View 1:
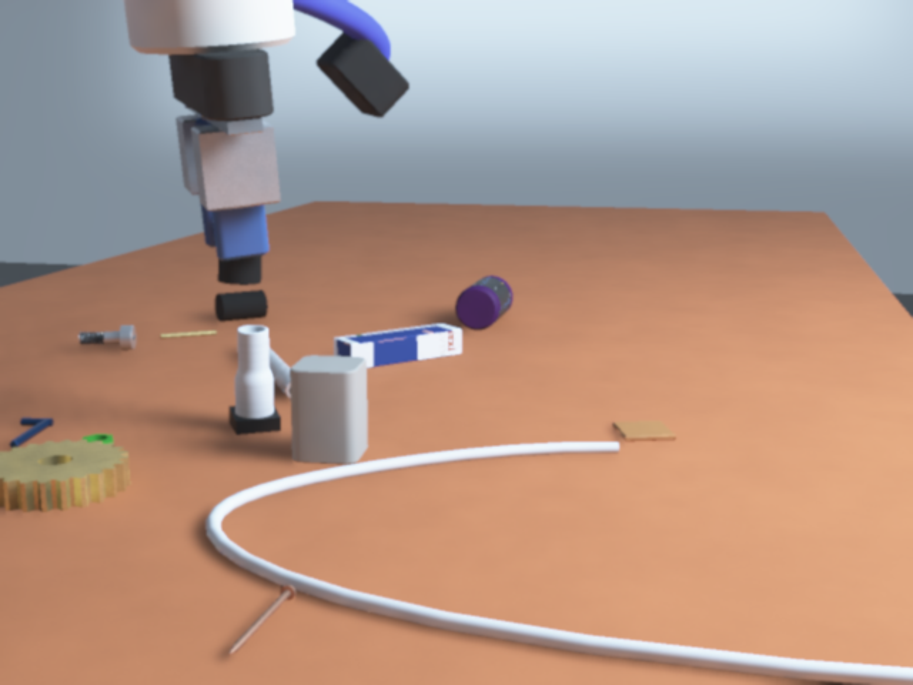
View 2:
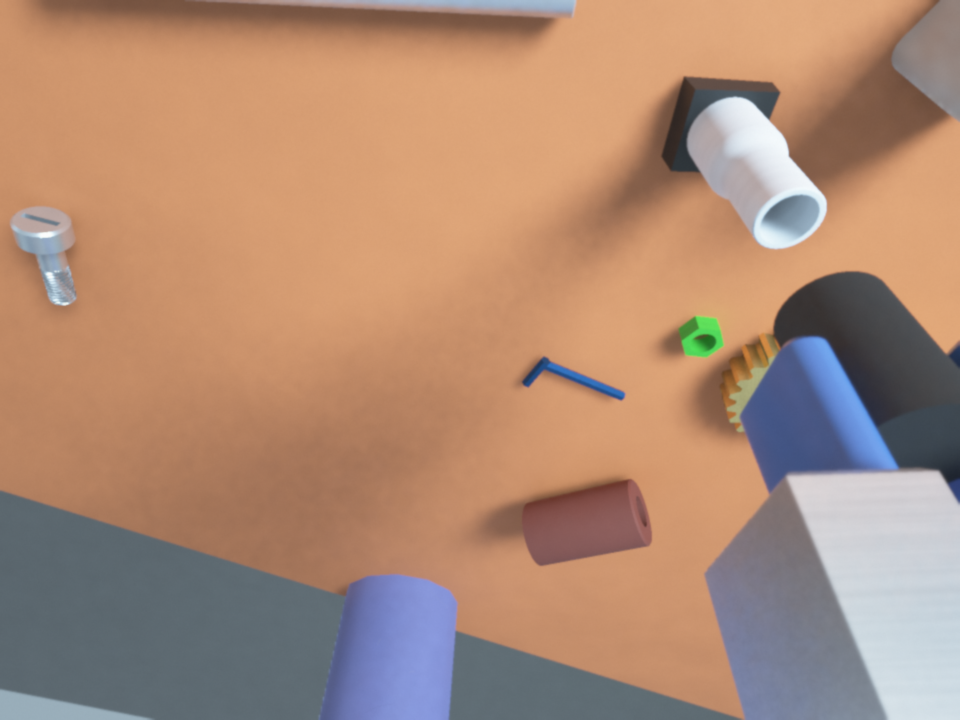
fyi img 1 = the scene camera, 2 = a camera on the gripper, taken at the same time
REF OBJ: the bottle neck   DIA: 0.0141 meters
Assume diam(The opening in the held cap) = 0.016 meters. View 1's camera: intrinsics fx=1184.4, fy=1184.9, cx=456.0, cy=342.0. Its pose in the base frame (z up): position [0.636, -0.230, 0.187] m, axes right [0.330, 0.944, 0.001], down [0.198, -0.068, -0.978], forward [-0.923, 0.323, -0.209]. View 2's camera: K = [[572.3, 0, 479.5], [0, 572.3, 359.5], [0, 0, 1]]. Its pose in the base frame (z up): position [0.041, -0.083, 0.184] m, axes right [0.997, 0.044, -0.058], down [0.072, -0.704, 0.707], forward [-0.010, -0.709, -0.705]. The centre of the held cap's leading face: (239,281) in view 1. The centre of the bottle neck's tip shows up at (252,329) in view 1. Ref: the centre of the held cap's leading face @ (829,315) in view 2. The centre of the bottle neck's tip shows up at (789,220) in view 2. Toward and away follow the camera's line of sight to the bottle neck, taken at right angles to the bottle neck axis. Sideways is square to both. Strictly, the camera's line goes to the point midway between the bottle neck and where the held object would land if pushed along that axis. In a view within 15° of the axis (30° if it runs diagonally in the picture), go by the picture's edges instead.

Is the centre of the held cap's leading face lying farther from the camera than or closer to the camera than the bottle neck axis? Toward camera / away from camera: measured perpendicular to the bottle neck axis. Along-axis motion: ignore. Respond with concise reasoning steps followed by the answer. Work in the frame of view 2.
View 2: leading end at (829,315), bottle neck at (789,220)
View 1: leading end at (239,281), bottle neck at (252,329)
Let g be the gap along the axis, d the offset away from view 2's camera, and s the offset to the right in view 2
s ≈ -4.0 mm
In view 2 it looks 18.3 mm out along the axis: 0.67 g + 0.74 d + 0.02 s = 18.3
In view 1 it looks 21.6 mm out along the axis: 0.96 g - 0.24 d - 0.15 s = 21.6
Solving: g = 22.9 mm, d = 4.1 mm
Answer: Farther
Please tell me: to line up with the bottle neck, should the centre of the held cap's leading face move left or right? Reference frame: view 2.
Right
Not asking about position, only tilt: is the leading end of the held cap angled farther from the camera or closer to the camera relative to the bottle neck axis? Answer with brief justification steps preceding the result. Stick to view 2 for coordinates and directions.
If it were straight, the held cap would be seen about 51° from end-on
It's seen about 45° from end-on
Its rear end leans 51 - 45 = 6° closer to the camera, so its leading end points farther from the camera
Answer: Farther
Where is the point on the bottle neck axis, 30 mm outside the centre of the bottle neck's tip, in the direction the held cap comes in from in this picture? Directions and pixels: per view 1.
(251,265)
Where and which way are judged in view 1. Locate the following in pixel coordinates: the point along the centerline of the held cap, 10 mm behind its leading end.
(240,259)
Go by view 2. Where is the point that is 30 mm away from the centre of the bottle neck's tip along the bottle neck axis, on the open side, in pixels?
(864,317)
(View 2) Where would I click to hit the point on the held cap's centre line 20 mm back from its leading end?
(883,393)
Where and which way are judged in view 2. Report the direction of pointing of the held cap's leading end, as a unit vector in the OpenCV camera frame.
[0.04, -0.66, 0.75]
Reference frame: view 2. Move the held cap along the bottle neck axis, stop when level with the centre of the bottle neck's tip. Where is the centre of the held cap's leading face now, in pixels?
(779,243)
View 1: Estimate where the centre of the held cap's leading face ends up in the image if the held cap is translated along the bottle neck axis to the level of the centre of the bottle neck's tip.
(240,330)
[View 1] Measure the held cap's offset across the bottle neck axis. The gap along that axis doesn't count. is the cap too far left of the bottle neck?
yes
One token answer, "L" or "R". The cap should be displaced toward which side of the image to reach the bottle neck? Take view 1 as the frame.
R
